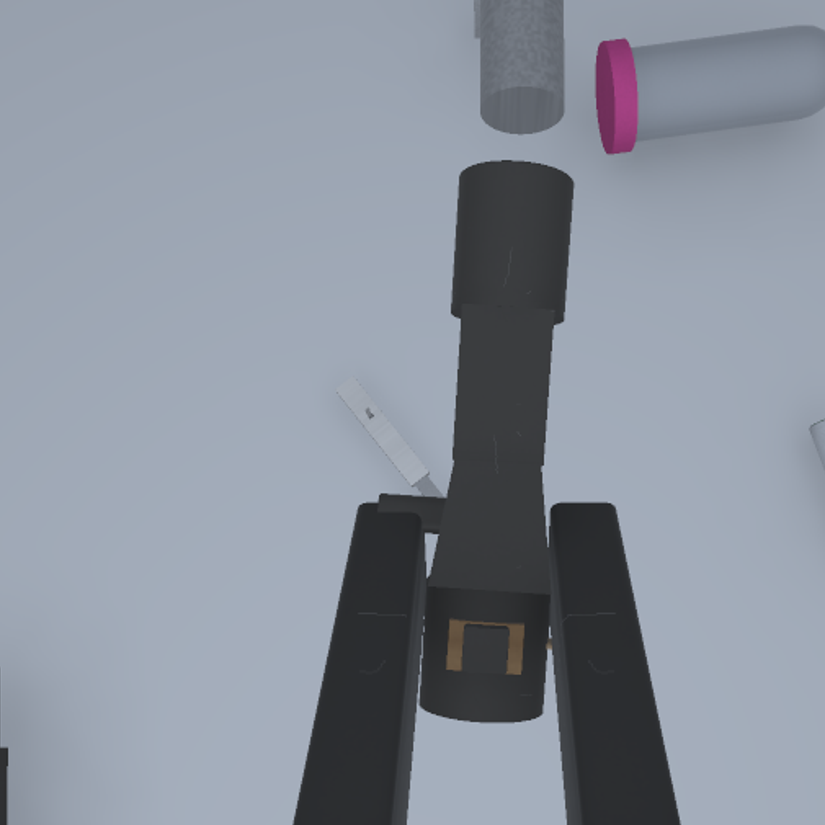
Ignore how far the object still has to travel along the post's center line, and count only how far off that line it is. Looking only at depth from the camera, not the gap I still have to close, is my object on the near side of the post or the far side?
It's on the near side.
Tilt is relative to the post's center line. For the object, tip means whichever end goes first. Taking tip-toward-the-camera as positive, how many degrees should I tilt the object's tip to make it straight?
-10 degrees
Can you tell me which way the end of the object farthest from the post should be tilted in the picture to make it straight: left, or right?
Right
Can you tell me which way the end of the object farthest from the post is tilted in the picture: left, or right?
Left
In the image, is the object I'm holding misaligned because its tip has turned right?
Yes
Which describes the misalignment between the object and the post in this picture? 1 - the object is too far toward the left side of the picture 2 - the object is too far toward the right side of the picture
1
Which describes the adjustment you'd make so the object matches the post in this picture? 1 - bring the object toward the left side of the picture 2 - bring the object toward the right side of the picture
2
